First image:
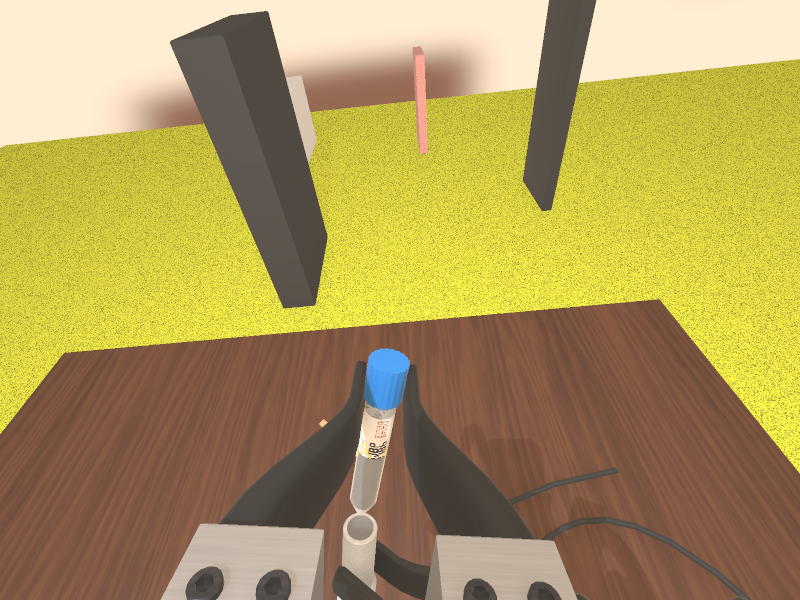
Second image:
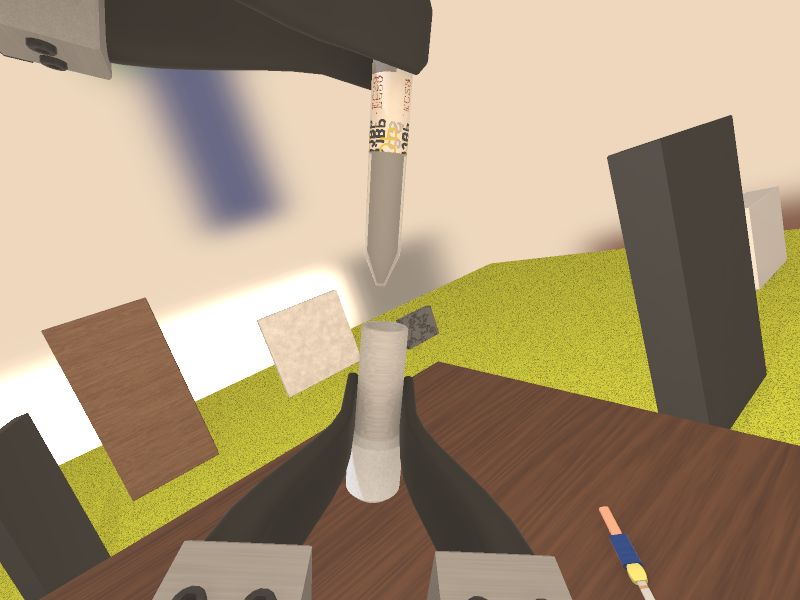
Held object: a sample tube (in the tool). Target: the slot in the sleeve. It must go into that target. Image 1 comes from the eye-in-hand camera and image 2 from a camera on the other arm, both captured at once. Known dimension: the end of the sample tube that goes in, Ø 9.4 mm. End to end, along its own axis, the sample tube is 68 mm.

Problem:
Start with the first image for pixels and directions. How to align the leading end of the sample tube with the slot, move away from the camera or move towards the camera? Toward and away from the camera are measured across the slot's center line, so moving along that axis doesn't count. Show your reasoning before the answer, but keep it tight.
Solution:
The first image: tip at (360,512), slot at (360,527)
The second image: tip at (380,285), slot at (385,325)
Let g be the gap along the axis, d the offset away from the first image's camera, and s the offset to the right in the first image
s ≈ -0.3 mm
In the first image it looks 4.6 mm out along the axis: 0.58 g + 0.81 d = 4.6
In the second image it looks 10.7 mm out along the axis: 0.97 g + 0.12 d - 0.2 s = 10.7
Solving: g = 11.3 mm, d = -2.4 mm
So: Away

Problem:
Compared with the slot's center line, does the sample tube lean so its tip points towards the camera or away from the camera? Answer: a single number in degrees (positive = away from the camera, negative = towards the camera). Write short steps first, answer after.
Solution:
If it were straight, the sample tube would be seen about 37° from end-on
It's seen about 34° from end-on
Its back end leans 37 - 34 = 3° towards the camera, so its tip points away from the camera
So: 3

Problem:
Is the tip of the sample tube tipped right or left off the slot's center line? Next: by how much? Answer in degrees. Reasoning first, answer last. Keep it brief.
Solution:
Tip at (360,512)
50 mm back along its center line: (380,407)
If it were straight, that would be at (367,399)
The difference has a component of 13.5 px right
At about 3.28 px/mm, that's 13.5 / 3.28 = 4.1 mm
Its back end leans asin(4.1 / 50) = 5° that way, so its tip points left
So: 5° left
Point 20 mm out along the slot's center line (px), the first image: (362,489)
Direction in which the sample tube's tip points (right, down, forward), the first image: [-0.17, 0.88, 0.44]
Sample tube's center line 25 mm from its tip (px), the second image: (385,189)
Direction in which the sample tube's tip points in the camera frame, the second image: [-0.07, 0.96, 0.26]
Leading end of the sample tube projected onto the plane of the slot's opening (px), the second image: (377,326)
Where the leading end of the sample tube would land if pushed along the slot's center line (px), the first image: (359,533)

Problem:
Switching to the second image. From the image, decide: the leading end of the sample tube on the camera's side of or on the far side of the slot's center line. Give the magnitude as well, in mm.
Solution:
1.0 mm to the camera's side

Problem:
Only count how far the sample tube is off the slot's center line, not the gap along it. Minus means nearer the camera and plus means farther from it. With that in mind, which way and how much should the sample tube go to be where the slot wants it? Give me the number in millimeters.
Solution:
+1.0 mm
